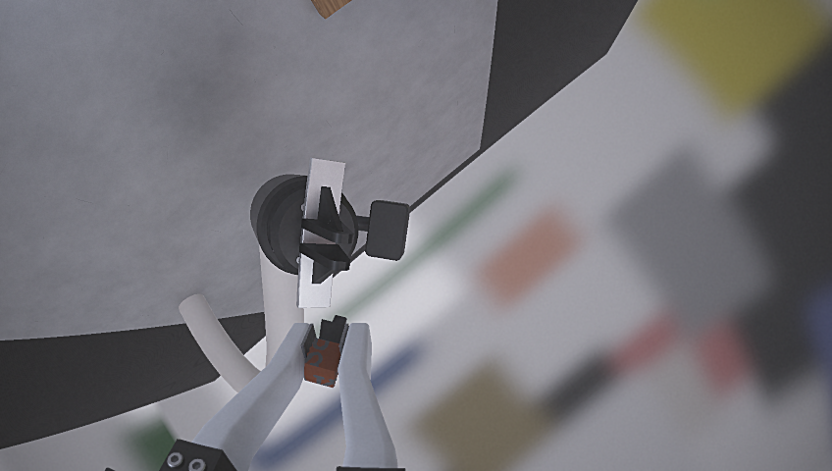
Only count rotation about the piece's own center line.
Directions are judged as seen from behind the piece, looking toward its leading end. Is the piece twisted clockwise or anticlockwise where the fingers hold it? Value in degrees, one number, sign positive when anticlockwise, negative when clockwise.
-15
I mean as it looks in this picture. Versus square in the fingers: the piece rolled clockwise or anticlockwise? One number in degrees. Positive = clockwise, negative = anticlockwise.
+15
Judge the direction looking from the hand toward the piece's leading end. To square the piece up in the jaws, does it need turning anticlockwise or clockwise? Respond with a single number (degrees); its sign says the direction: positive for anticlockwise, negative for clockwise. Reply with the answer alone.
+15
